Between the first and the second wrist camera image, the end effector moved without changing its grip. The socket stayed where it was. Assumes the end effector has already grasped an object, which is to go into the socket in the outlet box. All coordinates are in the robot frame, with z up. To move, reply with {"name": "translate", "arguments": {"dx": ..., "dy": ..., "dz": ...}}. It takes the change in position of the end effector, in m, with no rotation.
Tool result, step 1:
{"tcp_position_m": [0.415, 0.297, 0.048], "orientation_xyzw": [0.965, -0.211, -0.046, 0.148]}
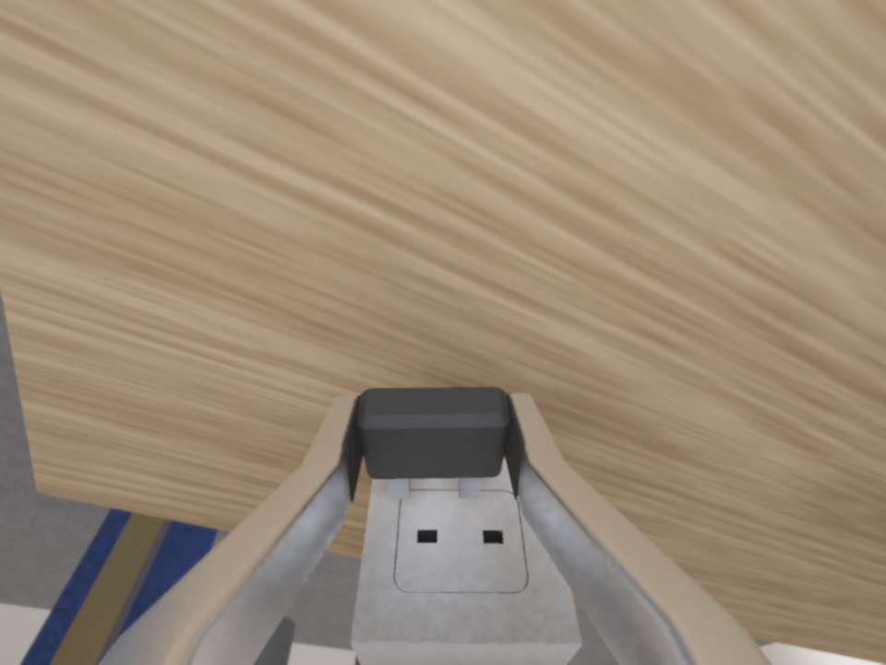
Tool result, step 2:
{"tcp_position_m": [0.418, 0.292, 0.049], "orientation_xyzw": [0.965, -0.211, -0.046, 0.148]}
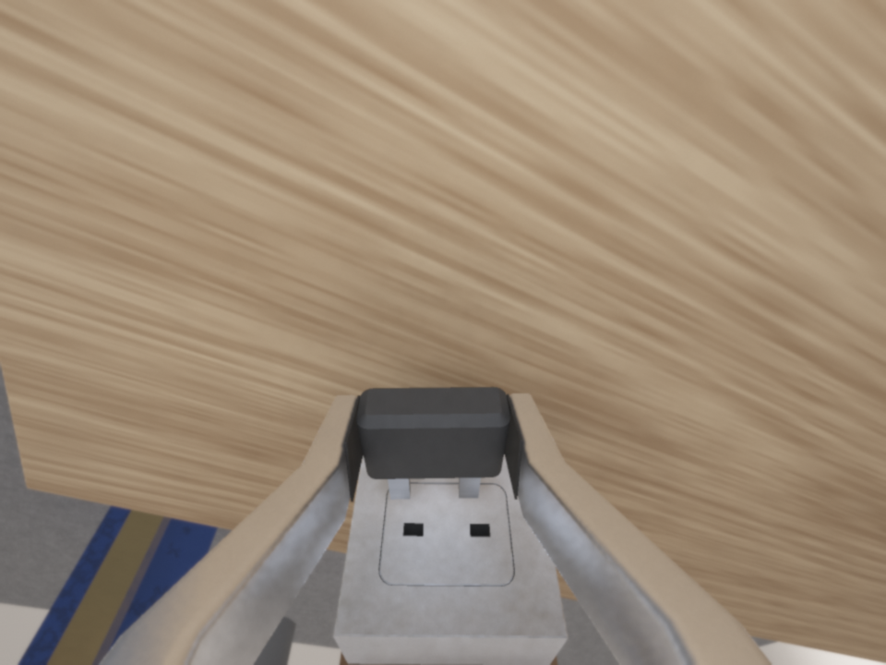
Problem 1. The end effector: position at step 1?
[0.415, 0.297, 0.048]
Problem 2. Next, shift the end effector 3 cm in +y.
{"name": "translate", "arguments": {"dx": 0.000, "dy": 0.030, "dz": 0.000}}
